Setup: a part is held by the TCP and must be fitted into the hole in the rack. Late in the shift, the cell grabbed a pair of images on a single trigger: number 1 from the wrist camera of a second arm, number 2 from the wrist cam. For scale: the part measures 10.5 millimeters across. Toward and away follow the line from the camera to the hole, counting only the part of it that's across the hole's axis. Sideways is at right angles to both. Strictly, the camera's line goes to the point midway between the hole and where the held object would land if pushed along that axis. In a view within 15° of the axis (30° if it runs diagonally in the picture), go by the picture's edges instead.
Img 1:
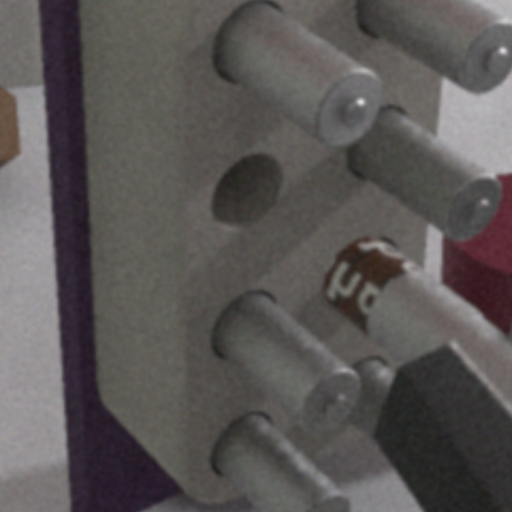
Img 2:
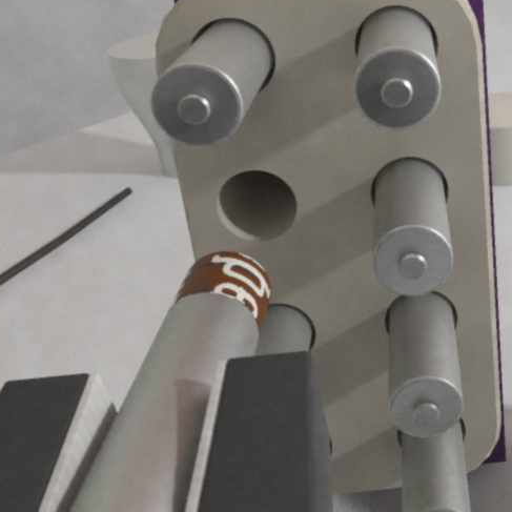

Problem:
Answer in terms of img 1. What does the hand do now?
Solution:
It's lined up and straight, so slide it straight in.

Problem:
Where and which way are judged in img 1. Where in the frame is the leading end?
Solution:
(353, 271)

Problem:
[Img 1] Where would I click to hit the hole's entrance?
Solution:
(247, 192)

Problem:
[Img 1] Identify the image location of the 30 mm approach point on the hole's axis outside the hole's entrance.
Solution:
(386, 302)

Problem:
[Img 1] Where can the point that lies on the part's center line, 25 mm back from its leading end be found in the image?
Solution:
(485, 376)

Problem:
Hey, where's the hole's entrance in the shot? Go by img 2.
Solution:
(257, 206)

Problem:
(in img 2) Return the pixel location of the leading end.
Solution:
(228, 286)

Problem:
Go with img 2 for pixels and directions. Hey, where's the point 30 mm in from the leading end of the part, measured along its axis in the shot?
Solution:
(155, 478)

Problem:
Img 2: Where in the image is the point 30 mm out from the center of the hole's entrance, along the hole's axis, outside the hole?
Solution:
(211, 324)

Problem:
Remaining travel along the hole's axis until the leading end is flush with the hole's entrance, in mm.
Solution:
22.7 mm

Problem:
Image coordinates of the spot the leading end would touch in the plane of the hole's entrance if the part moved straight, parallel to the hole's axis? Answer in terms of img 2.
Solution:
(259, 204)

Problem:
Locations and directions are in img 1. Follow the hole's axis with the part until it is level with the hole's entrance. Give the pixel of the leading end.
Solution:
(250, 189)
